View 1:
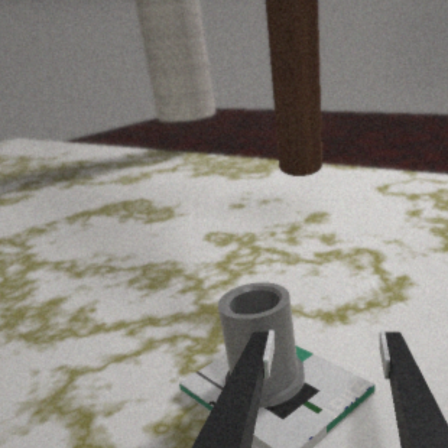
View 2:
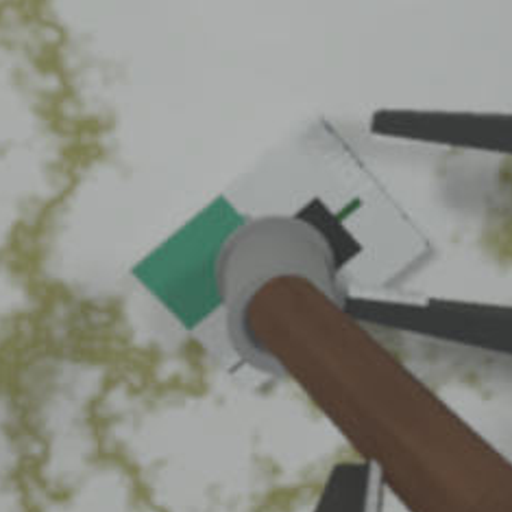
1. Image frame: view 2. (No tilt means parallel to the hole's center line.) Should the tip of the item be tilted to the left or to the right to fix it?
The tip should be tilted to the right.

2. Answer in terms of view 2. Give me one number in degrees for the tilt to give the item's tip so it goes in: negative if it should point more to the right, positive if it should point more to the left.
-15°

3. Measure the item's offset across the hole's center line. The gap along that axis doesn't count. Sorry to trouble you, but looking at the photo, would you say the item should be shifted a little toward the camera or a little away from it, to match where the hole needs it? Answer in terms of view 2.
away
